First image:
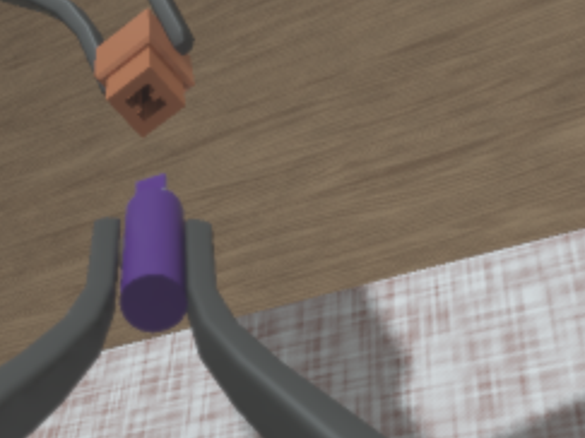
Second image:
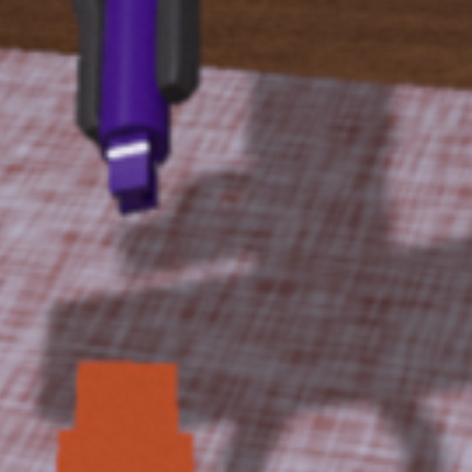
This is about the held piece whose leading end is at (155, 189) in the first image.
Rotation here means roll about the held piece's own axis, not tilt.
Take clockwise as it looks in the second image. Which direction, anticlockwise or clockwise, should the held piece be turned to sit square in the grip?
Anticlockwise

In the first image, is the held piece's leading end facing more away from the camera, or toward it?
Away

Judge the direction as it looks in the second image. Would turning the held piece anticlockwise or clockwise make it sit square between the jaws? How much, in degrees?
Anticlockwise, 20.8 deg

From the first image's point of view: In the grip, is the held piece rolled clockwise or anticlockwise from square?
Anticlockwise
